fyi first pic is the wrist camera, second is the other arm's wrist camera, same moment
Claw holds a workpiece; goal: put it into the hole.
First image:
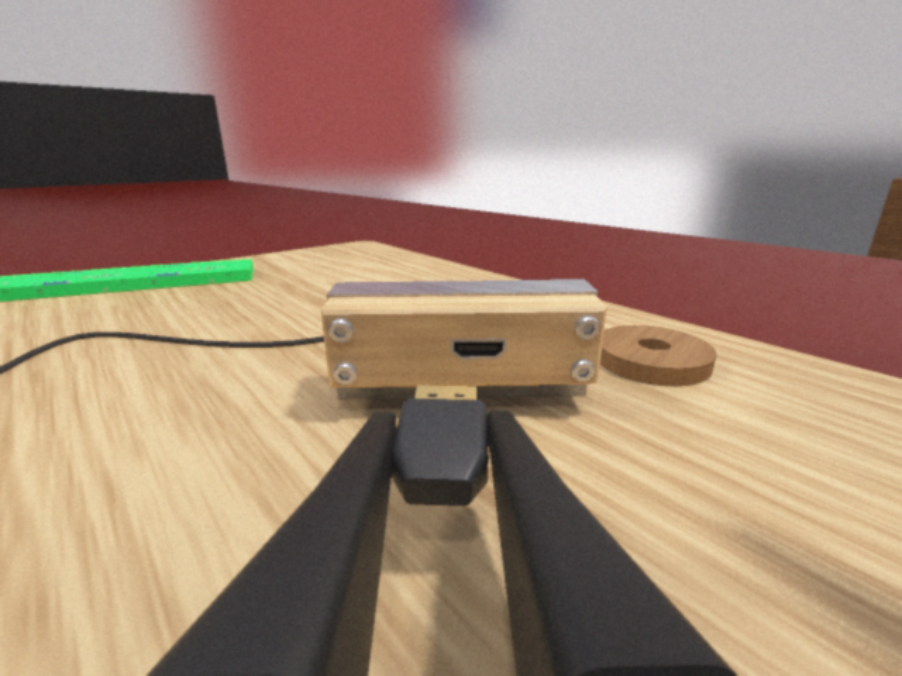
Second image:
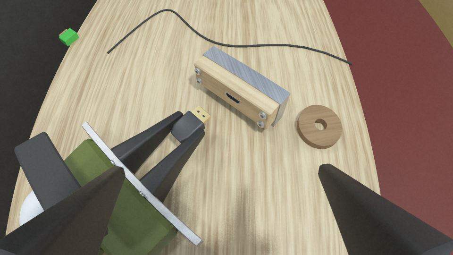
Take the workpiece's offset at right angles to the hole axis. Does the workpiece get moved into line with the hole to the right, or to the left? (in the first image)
right
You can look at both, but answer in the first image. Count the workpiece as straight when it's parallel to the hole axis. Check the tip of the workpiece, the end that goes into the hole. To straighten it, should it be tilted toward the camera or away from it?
Away from it
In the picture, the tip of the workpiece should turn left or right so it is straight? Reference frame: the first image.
left
